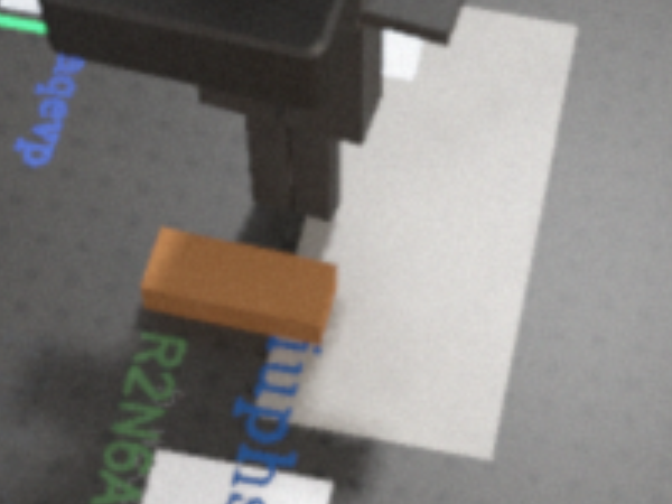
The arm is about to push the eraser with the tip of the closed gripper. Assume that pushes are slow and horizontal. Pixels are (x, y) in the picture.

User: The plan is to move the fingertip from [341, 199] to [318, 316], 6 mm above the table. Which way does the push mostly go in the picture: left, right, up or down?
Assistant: down

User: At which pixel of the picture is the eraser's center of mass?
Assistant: [240, 286]

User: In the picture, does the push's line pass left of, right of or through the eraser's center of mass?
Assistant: Right of it

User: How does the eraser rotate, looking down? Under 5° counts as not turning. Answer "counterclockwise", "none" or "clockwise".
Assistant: clockwise
